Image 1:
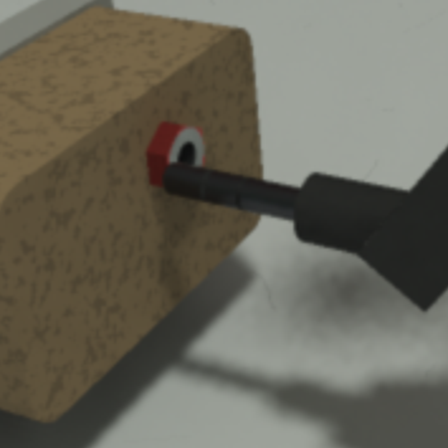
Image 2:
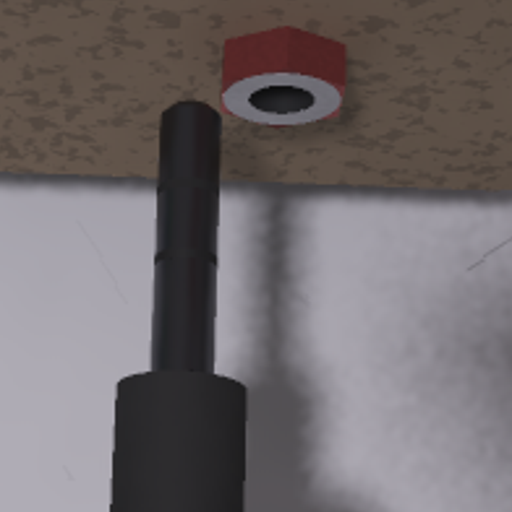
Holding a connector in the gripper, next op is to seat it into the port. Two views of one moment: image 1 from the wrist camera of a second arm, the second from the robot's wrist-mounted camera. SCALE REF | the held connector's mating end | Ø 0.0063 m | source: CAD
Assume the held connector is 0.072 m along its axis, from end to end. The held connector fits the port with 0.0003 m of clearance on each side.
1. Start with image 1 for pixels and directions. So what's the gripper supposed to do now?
Move the connector 4.2 mm up in the image and 8.5 mm away from the camera. Then slide it straight in.
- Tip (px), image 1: [168, 177]
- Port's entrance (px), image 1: [186, 158]
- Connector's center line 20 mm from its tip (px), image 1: [261, 196]
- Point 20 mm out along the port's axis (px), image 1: [276, 177]
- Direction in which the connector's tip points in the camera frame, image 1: [-0.88, -0.19, 0.43]
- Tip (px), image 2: [191, 109]
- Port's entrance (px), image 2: [281, 99]
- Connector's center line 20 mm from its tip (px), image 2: [184, 291]
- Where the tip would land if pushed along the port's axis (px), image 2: [192, 91]
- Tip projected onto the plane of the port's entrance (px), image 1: [159, 175]
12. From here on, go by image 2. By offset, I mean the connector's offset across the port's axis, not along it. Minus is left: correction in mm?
9.4 mm
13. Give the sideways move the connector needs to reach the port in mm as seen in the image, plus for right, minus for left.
+9.4 mm
